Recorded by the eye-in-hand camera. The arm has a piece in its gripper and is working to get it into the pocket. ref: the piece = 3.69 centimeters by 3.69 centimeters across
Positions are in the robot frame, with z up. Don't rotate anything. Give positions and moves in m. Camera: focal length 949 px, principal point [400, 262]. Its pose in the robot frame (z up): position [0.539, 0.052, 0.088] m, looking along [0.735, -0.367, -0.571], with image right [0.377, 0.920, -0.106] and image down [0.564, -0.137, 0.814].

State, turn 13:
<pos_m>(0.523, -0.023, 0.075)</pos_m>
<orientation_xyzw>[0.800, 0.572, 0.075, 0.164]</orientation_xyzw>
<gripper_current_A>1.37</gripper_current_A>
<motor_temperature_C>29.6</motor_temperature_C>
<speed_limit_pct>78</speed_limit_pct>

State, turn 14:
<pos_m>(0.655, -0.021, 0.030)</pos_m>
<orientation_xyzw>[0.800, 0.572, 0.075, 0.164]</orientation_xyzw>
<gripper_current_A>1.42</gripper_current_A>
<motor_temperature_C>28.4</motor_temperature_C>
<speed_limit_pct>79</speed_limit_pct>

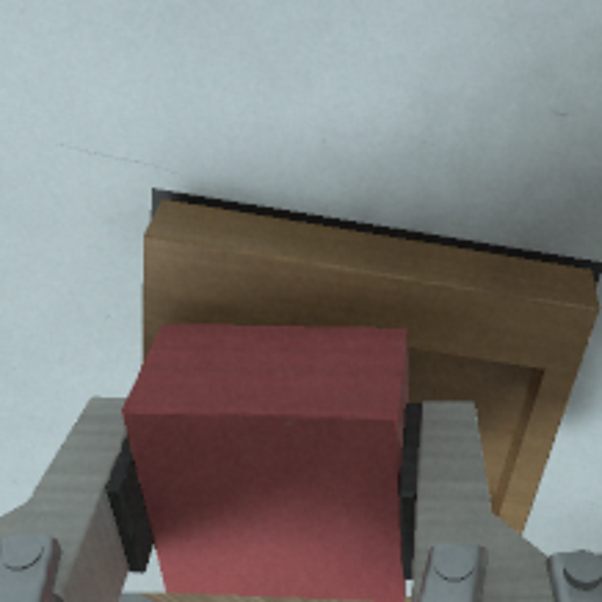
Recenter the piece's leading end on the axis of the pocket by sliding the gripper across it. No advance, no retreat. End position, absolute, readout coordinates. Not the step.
(0.667, -0.007, 0.031)
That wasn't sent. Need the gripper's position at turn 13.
(0.523, -0.023, 0.075)
